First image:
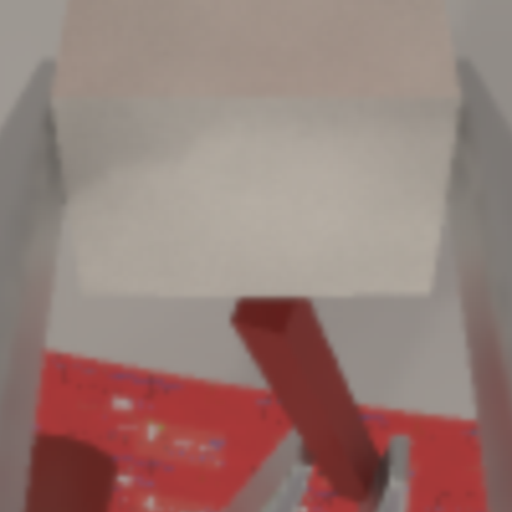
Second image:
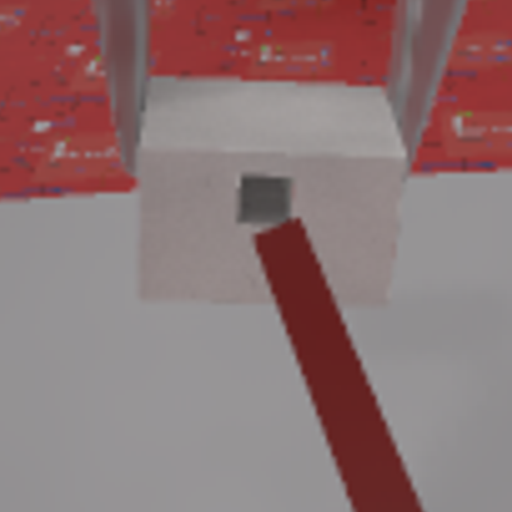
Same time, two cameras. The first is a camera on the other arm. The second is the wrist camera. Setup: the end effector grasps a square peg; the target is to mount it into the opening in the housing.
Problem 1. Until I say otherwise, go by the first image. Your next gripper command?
Tilt the square peg's back end 12.3° left and 12.6° closer to the camera, pivoting on its leading end. Turn it 21.8° clockwise, as seen from its back end. Shift the square peg 2.1 mm left and 0.9 mm closer to the camera. Then guide it straight in.
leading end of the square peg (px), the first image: (266, 302)
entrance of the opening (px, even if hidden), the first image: (248, 243)
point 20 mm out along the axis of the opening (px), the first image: (249, 340)
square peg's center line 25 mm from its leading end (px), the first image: (302, 371)
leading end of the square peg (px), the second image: (282, 244)
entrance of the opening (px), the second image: (265, 201)
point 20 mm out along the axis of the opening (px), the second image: (270, 261)
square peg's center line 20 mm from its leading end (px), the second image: (319, 340)
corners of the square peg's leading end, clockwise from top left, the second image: (251, 236), (300, 216), (313, 253), (265, 272)
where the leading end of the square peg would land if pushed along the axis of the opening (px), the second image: (278, 207)
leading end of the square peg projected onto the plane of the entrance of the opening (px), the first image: (266, 237)
